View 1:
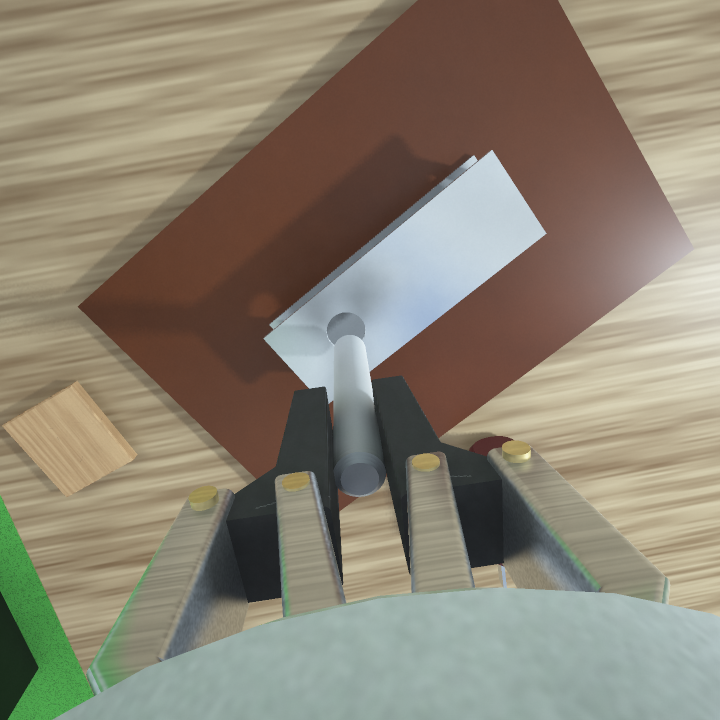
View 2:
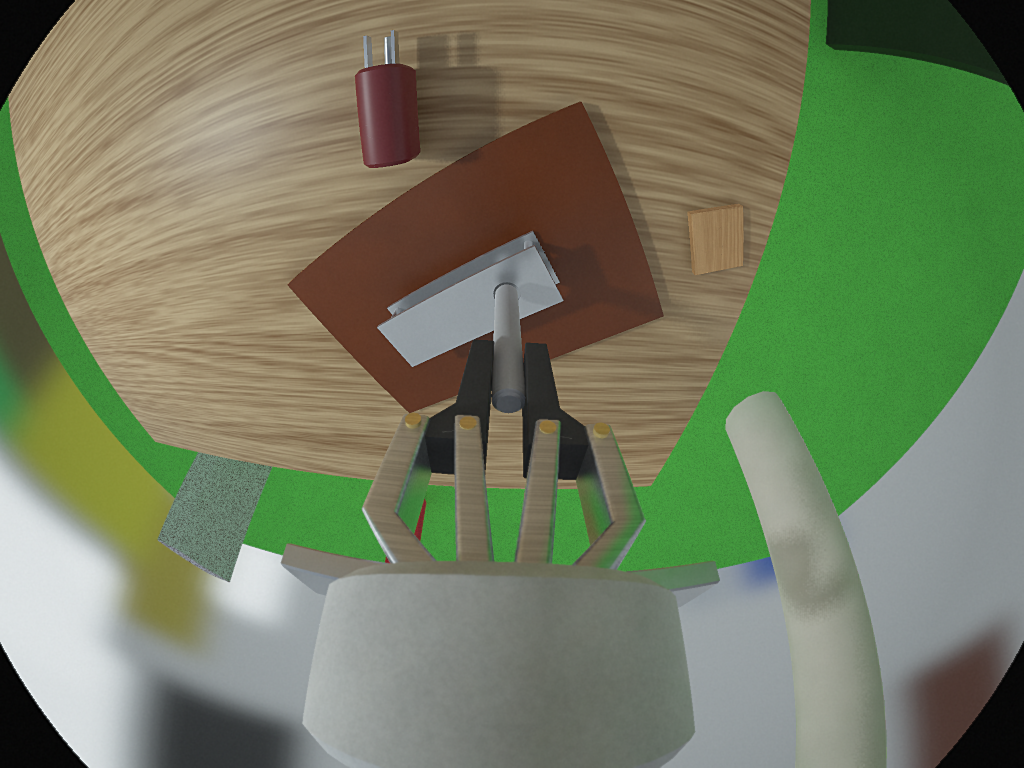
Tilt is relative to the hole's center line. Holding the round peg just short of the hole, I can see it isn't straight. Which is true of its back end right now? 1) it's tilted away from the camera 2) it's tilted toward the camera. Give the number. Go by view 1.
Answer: 1

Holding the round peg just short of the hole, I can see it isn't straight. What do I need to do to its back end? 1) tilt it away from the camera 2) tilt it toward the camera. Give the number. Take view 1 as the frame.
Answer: 2

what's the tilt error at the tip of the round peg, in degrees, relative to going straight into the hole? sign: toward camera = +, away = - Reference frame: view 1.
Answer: +3.1°

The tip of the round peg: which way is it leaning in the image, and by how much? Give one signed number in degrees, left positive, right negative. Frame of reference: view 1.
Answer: -2.0°

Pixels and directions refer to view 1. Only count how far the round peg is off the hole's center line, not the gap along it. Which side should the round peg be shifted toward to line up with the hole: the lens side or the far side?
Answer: the lens side

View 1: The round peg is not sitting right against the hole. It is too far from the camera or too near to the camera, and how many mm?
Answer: Too far from the camera, by 4 mm.
